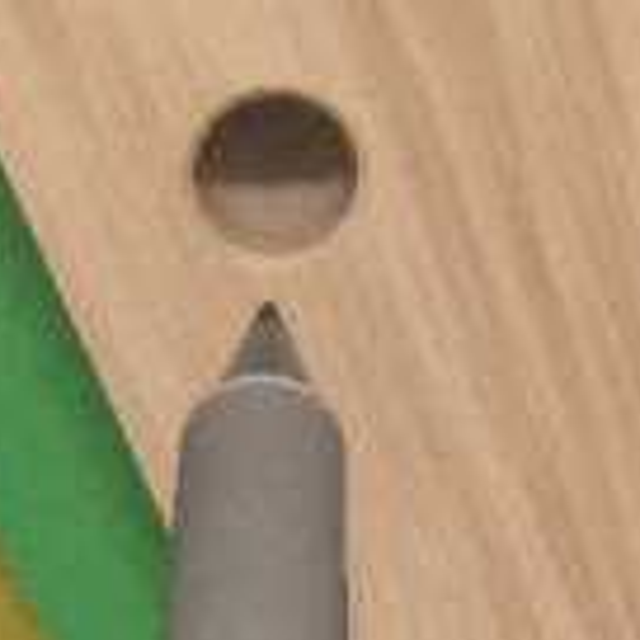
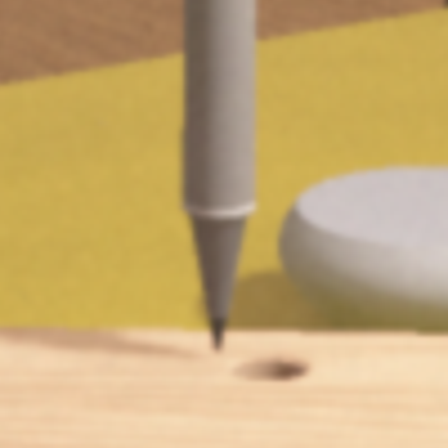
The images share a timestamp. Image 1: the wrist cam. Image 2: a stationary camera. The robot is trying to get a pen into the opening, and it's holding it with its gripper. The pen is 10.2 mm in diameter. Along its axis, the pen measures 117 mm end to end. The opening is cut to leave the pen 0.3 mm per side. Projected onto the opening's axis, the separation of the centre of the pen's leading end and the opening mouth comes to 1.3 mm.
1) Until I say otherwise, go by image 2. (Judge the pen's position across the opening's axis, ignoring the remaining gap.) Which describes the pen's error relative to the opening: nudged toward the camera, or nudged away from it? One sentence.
It's nudged away from the camera.

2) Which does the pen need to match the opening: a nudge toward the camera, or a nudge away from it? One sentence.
It needs a nudge toward the camera.

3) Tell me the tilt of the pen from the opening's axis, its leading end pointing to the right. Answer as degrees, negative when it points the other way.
0
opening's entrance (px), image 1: (275, 181)
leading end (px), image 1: (268, 308)
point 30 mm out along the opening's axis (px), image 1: (277, 379)
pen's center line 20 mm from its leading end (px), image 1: (262, 444)
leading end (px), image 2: (217, 350)
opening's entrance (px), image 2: (268, 367)
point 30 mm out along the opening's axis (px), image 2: (269, 164)
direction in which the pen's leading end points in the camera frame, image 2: [-0.01, 0.96, 0.27]
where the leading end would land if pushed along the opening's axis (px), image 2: (217, 359)
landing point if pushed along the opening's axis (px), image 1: (268, 299)

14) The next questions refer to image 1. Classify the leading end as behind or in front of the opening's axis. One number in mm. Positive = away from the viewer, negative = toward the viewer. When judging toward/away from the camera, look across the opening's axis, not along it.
+8.1

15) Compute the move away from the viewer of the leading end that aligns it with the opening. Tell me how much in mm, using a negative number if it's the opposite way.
-8.1
